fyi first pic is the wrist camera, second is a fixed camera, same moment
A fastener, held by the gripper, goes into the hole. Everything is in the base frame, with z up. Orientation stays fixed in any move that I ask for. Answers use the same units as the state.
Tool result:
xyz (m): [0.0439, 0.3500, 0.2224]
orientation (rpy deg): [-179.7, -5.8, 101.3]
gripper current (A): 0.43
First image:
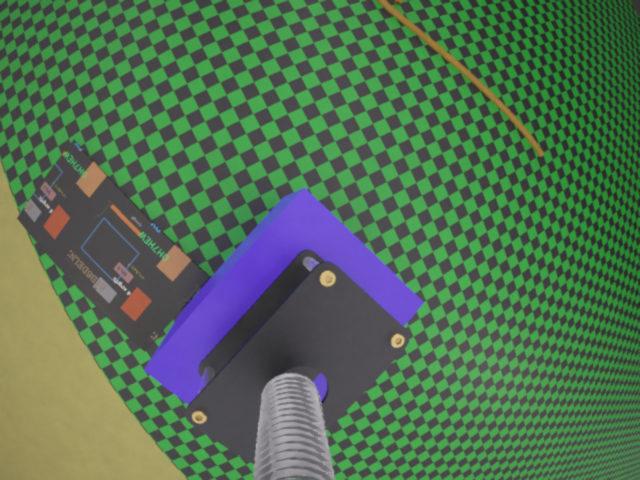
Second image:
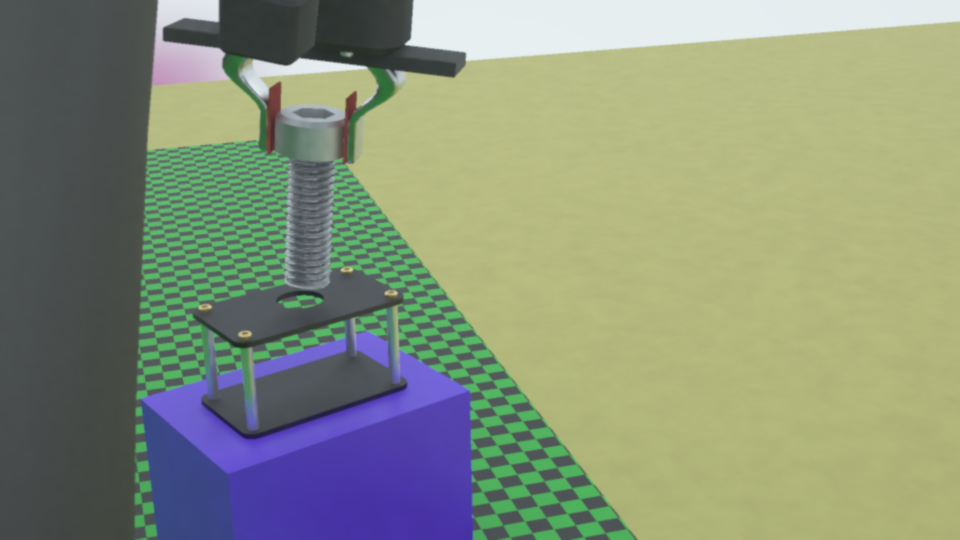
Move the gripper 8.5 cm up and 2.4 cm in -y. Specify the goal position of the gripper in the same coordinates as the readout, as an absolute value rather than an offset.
[0.0439, 0.3260, 0.3074]
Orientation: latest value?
[-179.7, -5.8, 101.3]
